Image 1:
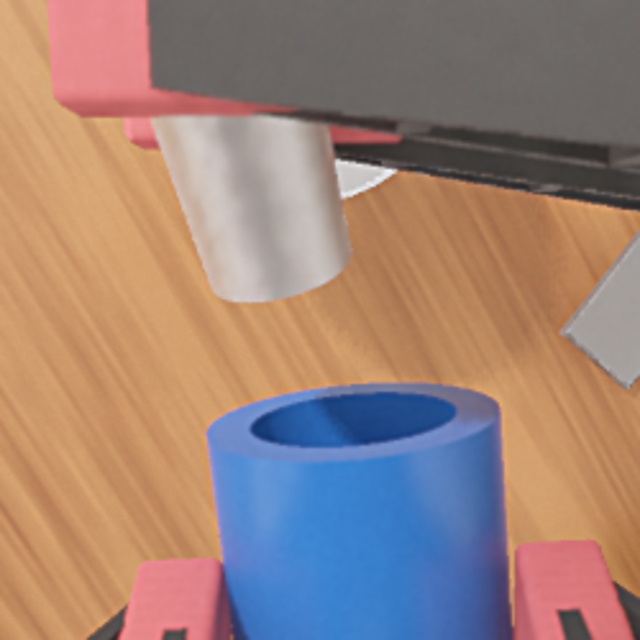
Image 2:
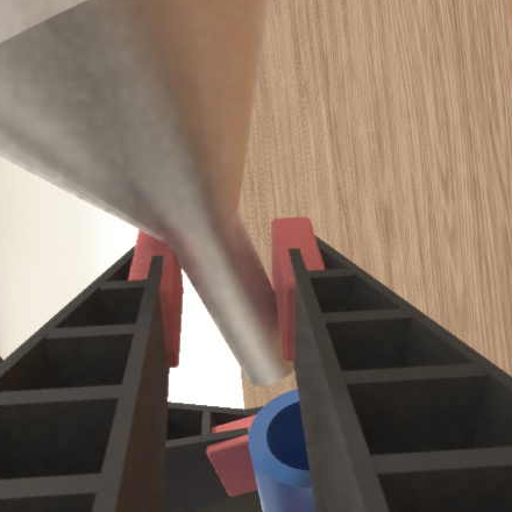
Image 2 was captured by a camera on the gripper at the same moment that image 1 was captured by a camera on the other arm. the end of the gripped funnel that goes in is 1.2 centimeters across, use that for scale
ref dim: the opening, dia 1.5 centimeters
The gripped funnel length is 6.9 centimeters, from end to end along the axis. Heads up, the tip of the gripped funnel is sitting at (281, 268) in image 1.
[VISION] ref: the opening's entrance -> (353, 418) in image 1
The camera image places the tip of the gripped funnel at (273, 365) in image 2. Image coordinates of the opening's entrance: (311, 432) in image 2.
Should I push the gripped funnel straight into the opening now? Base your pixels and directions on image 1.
No. Tilt the gripped funnel's tail end 8° right and 15° away from the camera, pivoting on its tip. Move the gripped funnel 4 mm right and 4 mm away from the camera. Then push it straight in.
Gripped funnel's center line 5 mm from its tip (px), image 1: (261, 197)
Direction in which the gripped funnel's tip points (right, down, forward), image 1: [0.21, 0.81, 0.55]
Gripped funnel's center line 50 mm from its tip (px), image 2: (130, 83)
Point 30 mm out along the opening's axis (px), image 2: (287, 278)
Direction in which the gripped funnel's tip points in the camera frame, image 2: [0.42, 0.87, 0.25]
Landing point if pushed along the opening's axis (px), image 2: (283, 419)
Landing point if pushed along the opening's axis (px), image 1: (299, 438)
